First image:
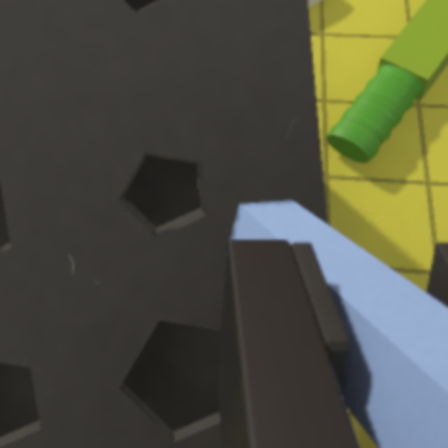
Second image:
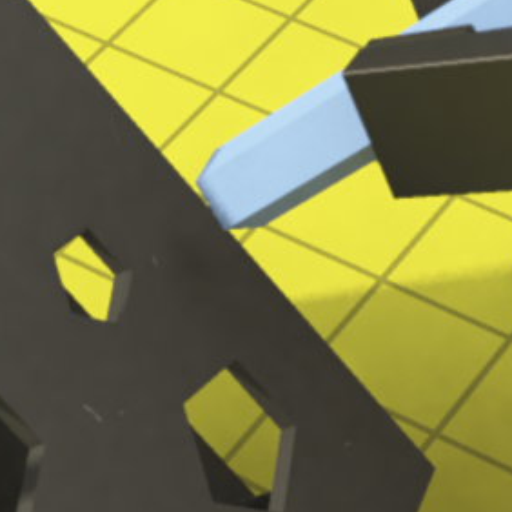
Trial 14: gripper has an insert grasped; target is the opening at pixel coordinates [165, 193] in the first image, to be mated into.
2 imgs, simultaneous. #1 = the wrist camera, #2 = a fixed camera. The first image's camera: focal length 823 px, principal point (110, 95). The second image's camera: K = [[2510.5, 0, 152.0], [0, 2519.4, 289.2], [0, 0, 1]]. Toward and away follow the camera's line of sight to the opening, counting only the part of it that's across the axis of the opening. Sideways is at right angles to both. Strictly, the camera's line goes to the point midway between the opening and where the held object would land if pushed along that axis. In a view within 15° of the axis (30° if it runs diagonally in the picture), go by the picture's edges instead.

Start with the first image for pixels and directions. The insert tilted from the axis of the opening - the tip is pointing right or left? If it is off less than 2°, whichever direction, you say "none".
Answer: left
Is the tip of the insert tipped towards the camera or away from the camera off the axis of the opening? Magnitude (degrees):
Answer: away, 4°
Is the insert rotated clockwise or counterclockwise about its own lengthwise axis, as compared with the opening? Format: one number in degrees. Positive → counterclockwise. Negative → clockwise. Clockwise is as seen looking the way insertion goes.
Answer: 14
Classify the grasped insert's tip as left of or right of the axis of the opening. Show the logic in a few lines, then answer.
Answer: Tip at (266, 236), opening at (165, 193)
Gap along the axis ≈ 16.1 mm
Pushed straight in, it lands at (247, 201)
Its miss has a component of 72.8 px right
Scale that way ≈ 6.22 px/mm
Offset = 72.8 / 6.22 = 11.7 mm
Answer: right
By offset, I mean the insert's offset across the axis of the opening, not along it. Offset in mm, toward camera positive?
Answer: -6.2 mm
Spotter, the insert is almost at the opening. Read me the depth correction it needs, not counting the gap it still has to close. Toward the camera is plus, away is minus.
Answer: +6.2 mm
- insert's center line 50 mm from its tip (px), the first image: (425, 387)
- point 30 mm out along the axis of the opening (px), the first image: (183, 266)
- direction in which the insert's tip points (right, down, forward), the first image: [-0.07, -0.07, 0.99]
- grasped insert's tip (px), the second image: (227, 195)
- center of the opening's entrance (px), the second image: (94, 276)
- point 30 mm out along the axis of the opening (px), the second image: (255, 212)
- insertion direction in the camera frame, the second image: [-0.69, 0.26, 0.67]
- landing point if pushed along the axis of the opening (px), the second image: (144, 229)
